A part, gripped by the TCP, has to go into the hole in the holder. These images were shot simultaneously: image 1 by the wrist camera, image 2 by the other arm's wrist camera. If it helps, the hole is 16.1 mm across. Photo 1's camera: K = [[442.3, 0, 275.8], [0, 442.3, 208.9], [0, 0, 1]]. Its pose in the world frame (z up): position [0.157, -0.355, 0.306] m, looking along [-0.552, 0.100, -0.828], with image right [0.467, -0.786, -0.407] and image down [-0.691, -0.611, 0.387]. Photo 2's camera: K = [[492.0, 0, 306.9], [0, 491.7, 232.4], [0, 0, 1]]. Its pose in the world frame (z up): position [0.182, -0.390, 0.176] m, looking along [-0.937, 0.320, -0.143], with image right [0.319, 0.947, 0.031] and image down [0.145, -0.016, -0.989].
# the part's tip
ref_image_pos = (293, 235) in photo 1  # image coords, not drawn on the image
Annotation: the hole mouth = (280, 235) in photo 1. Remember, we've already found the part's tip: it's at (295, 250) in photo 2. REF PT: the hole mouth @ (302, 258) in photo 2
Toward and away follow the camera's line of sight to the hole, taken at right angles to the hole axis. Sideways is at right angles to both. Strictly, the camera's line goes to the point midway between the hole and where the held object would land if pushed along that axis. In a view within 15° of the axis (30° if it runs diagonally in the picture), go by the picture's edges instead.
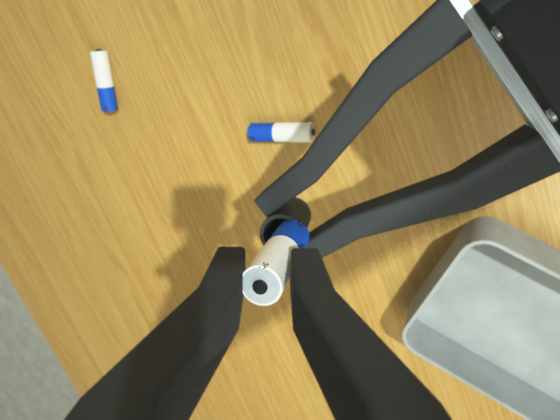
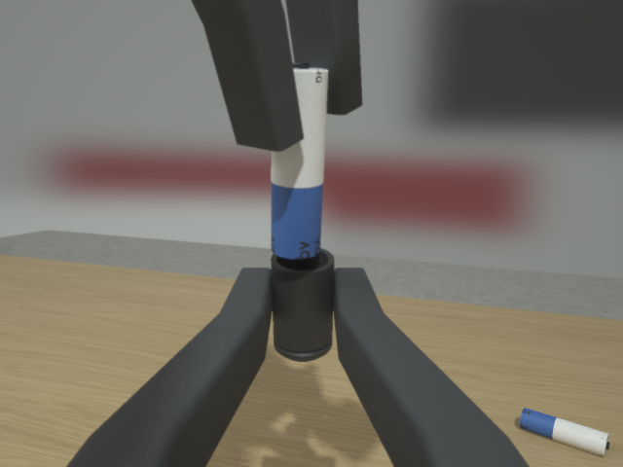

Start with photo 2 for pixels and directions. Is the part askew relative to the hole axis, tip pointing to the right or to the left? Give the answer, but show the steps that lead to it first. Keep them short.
Tip at (295, 250)
50 mm back along its center line: (300, 68)
If it were straight, that would be at (293, 68)
The difference has a component of 6.3 px to the right
At about 3.97 px/mm, that's 6.3 / 3.97 = 1.6 mm
Its tail end leans asin(1.6 / 50) = 2° that way, so its tip points to the left
Answer: left
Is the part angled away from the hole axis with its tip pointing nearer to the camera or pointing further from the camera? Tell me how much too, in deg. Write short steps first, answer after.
If it were straight, the part would be seen about 65° from end-on
It's seen about 67° from end-on
Its tail end leans 67 - 65 = 2° further from the camera, so its tip points nearer to the camera
Answer: nearer, 2°
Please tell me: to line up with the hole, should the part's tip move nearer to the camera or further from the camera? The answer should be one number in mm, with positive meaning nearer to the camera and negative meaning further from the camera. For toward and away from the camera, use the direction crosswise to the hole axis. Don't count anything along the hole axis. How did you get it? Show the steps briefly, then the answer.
Photo 2: tip at (295, 250), hole at (302, 258)
Photo 1: tip at (293, 235), hole at (280, 235)
Let g be the gap along the axis, d the offset away from photo 2's camera, and s the offset to the right in photo 2
s ≈ -2.0 mm
In photo 2 it looks 2.4 mm out along the axis: 0.9 g + 0.44 d = 2.4
In photo 1 it looks -2.7 mm out along the axis: 0.38 g + 0.85 d - 0.37 s = -2.7
Solving: g = 5.9 mm, d = -6.7 mm
Answer: -6.7
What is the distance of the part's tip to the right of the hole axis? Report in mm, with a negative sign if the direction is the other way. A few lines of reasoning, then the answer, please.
Tip at (295, 250), hole at (302, 258)
Gap along the axis ≈ 6.0 mm
Pushed straight in, it lands at (295, 268)
Its miss has a component of 6.8 px to the left
Scale that way ≈ 3.33 px/mm
Offset = 6.8 / 3.33 = 2.0 mm
Answer: -2.0
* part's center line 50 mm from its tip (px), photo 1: (260, 286)
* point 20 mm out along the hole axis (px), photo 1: (271, 251)
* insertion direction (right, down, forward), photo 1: [0.20, -0.28, 0.94]
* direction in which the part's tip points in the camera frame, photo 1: [0.25, -0.28, 0.93]
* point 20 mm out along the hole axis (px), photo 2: (302, 196)
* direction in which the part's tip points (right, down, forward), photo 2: [-0.03, 0.93, 0.35]
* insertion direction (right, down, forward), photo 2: [0.00, 0.92, 0.39]
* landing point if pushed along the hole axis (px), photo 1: (295, 230)
